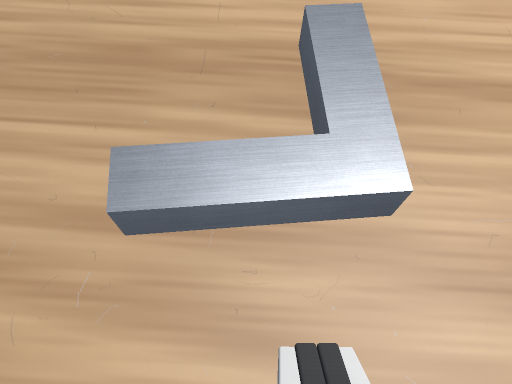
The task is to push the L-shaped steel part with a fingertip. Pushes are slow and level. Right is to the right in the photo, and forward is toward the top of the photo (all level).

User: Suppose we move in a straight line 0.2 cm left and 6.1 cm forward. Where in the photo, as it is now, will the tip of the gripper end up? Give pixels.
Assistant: [298, 167]

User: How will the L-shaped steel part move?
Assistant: It slides along with almost no turn.

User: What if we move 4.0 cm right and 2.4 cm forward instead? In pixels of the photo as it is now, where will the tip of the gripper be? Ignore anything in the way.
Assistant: [443, 280]

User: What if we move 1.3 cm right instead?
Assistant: [363, 368]
